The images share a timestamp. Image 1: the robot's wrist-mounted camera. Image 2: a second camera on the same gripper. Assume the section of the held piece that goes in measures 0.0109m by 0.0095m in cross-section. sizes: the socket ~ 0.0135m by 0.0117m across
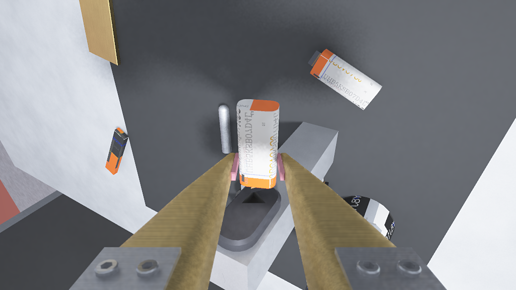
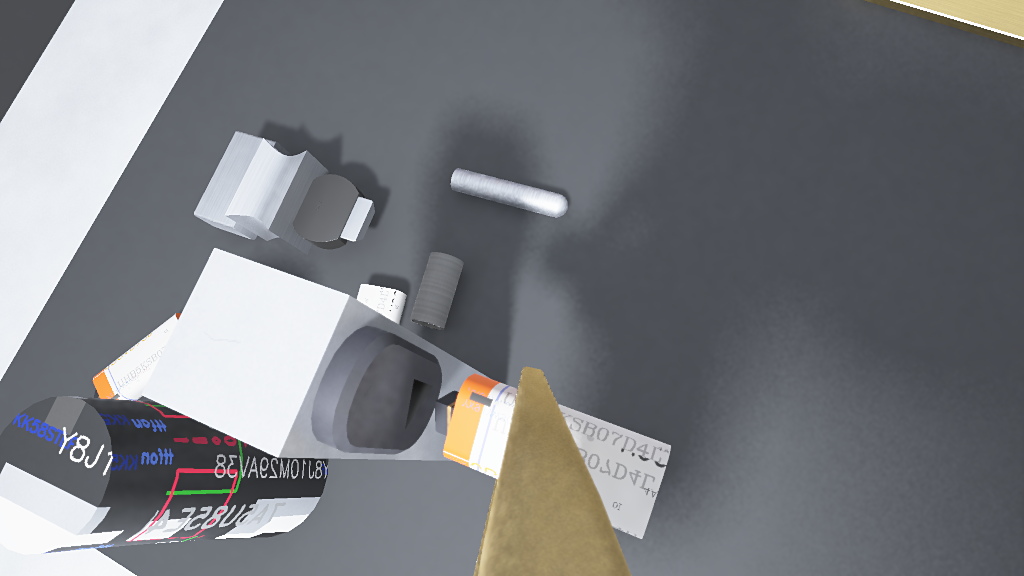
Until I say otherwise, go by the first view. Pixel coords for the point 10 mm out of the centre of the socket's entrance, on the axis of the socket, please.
(253, 185)
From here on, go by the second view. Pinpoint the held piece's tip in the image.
(441, 407)
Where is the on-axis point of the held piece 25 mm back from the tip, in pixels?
(537, 445)
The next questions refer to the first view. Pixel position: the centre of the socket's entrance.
(253, 198)
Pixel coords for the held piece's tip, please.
(258, 187)
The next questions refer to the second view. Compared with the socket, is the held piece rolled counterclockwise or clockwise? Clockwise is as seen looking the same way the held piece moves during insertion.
Counterclockwise
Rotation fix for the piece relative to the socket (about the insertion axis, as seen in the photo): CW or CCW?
CW
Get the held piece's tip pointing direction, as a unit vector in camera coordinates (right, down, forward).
[-0.92, -0.29, 0.27]
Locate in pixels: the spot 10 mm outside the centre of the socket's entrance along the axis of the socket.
(455, 413)
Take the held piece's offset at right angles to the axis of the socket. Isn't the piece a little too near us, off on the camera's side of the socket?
No
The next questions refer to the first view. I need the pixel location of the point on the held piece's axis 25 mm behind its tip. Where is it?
(258, 152)
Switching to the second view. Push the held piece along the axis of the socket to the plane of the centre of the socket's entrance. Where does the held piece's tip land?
(424, 400)
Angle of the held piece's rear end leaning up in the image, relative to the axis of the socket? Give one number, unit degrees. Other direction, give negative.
0
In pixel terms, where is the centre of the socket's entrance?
(417, 398)
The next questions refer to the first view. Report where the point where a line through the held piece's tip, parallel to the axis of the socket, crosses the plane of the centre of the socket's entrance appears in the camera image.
(258, 193)
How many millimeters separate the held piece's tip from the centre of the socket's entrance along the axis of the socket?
4.7 mm
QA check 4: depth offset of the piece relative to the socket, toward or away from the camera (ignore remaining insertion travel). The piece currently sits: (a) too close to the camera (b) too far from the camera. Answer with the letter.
b
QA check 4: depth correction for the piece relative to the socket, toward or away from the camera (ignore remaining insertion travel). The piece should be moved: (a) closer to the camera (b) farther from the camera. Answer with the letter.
a
